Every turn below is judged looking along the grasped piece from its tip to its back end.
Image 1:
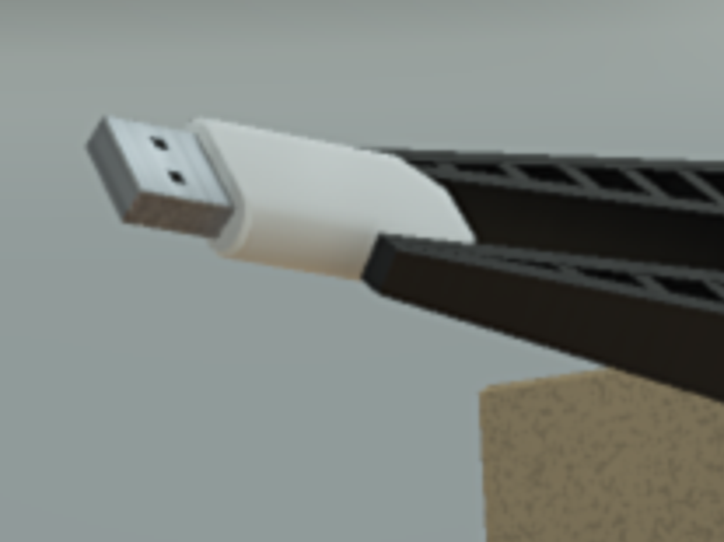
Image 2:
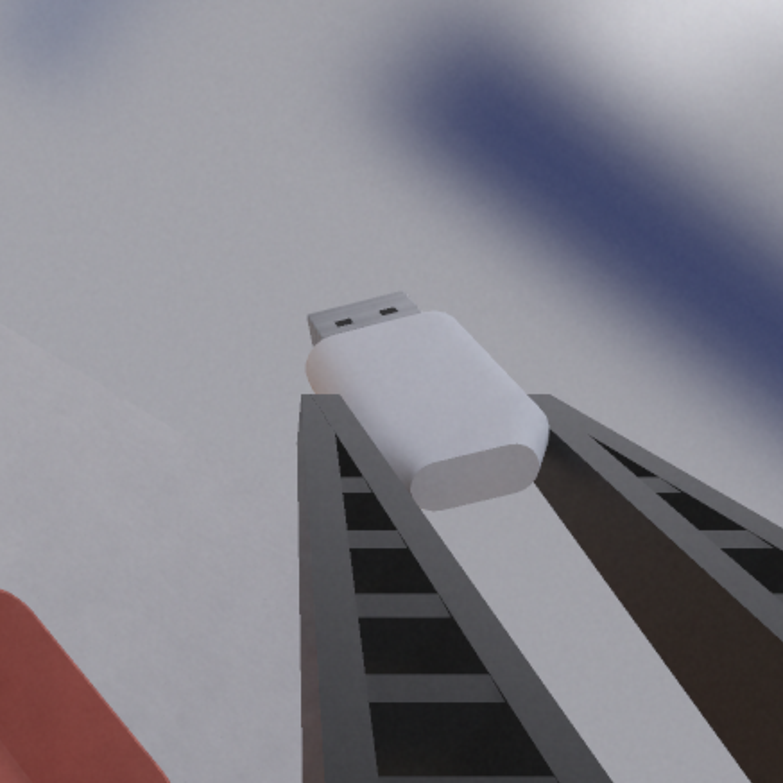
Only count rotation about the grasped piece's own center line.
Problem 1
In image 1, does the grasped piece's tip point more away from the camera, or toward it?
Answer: toward

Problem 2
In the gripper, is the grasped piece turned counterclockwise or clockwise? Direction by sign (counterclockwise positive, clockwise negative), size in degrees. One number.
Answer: -15
